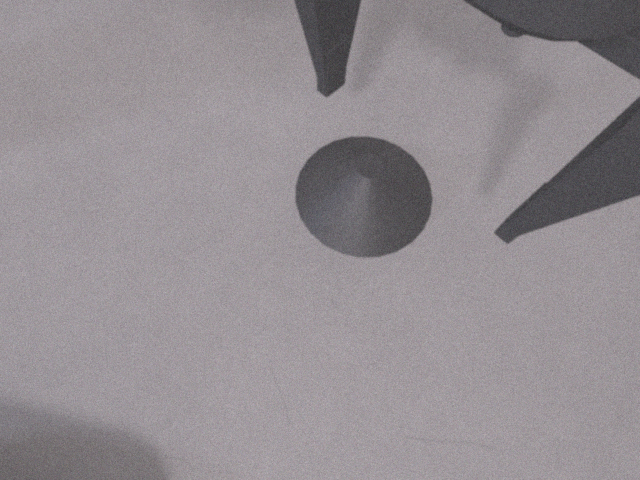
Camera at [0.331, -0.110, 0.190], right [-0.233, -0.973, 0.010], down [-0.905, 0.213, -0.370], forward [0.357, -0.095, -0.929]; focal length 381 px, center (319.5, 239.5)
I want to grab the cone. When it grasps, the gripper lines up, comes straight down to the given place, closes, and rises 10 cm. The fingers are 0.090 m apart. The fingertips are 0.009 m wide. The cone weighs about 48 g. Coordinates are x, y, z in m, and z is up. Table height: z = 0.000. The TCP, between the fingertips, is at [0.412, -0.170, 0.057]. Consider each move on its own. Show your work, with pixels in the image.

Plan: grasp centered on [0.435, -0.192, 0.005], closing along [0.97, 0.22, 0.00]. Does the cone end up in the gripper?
Open fingertips: [376, 108] and [459, 230]
Their height above the table: 0.005 m
Way in: clear.
The fingers overlap it by 0.004 m from their tips.
They meet a corner or a slope.
That's too steep for friction to hold.
Answer: No.

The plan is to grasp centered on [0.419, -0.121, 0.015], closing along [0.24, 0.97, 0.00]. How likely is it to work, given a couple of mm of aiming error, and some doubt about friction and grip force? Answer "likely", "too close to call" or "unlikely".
Open fingertips: [209, 206] and [385, 208]
Their height above the table: 0.015 m
Way in: a finger hits the cone at [388, 193].
Answer: unlikely

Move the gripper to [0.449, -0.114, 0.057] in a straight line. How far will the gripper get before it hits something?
Path of the gripper's tip: [413, 152] to [263, 108]
Height above the table: 0.057 m to 0.057 m
Nothing is in the way.
Answer: All the way

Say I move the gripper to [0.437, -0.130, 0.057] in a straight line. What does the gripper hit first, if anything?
Path of the gripper's tip: [413, 152] to [305, 123]
Height above the table: 0.057 m to 0.057 m
Nothing is in the way.
Answer: Nothing
